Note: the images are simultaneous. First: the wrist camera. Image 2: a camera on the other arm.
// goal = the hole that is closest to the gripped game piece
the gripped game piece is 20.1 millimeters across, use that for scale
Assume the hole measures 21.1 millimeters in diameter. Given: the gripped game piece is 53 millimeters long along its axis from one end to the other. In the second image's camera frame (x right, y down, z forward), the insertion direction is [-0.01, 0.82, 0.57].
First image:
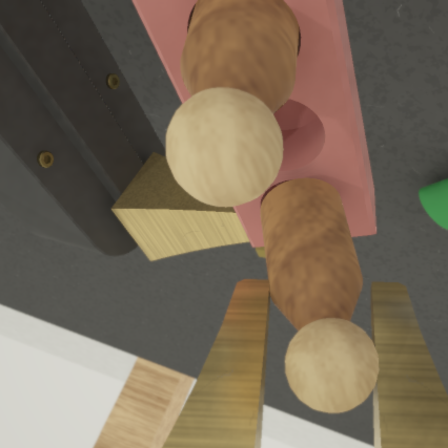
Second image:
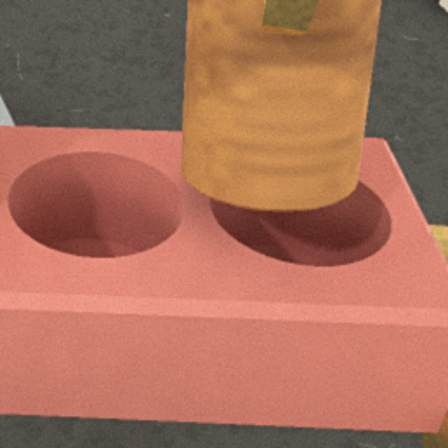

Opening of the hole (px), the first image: (301, 208)
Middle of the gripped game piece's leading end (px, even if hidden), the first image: (300, 208)
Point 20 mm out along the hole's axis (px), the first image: (297, 272)
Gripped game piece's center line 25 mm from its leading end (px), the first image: (316, 288)
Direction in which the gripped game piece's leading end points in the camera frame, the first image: [-0.11, -0.76, 0.64]
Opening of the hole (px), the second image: (298, 207)
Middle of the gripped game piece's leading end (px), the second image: (266, 175)
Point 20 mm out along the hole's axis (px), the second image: (332, 57)
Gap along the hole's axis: 3.8 mm
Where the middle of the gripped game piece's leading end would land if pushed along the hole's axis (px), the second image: (261, 201)
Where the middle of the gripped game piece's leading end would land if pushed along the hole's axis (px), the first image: (301, 196)
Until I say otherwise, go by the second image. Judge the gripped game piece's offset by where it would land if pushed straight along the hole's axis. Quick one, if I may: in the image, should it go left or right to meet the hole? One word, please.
right
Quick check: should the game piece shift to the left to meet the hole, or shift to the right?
It should shift to the right.
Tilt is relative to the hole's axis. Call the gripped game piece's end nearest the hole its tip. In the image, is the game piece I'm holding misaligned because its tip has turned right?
Yes
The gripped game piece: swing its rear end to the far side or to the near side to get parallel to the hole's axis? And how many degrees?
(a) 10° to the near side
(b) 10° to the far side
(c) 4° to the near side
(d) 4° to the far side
a
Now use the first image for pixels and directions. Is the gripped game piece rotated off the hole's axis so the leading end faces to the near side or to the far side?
Far side
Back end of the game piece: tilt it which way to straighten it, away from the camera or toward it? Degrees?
Away from the camera, 5°
